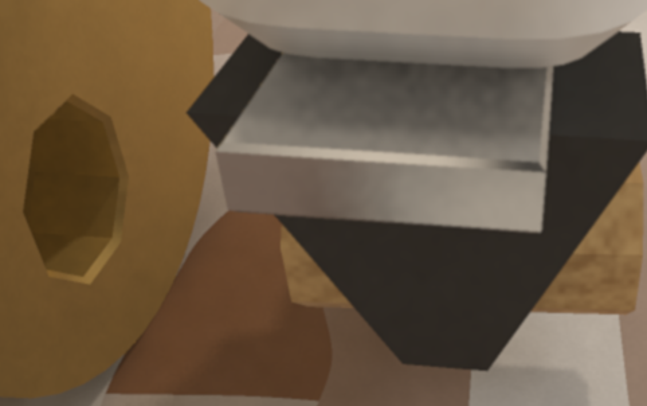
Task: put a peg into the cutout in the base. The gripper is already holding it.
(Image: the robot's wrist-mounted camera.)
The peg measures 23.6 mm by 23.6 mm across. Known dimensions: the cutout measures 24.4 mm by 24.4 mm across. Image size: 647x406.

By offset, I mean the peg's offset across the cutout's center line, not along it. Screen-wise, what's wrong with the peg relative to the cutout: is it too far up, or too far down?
It's too far down on the screen.
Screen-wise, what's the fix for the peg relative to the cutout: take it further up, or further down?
Take it further up on the screen.
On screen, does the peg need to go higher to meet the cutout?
Yes
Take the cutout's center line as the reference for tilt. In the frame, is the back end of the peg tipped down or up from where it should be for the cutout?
up
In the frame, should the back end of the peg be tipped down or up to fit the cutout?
down
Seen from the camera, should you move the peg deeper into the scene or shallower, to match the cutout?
Shallower
